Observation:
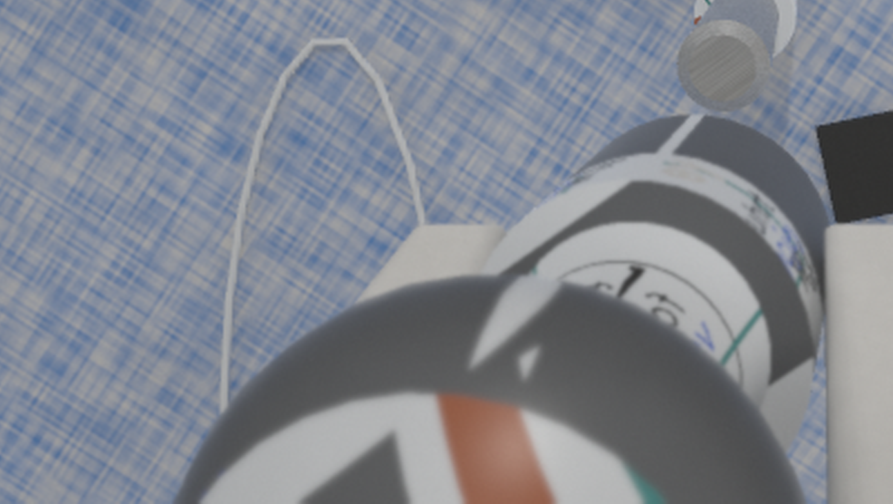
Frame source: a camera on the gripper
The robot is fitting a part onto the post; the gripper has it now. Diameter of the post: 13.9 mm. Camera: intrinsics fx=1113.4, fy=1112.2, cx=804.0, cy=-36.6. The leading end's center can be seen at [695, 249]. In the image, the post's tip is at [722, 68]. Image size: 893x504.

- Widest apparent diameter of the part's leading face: 276 px
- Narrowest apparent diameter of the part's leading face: 264 px
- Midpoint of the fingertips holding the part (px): [667, 252]
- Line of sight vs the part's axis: 21 deg
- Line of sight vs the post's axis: 11 deg
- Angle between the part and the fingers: 34 deg
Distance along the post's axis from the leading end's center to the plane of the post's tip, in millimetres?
Hard to tell when looking along the axis: roughly 58 to 76 mm. A side view would help.
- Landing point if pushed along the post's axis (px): [740, 96]
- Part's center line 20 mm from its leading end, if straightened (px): [667, 347]
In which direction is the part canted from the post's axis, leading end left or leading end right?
Right
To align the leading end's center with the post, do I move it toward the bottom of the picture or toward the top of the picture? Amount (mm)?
Up, 4.2 mm
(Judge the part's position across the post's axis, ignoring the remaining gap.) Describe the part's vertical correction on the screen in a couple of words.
Move it up
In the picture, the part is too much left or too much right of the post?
Too much right
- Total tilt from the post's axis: 5 deg
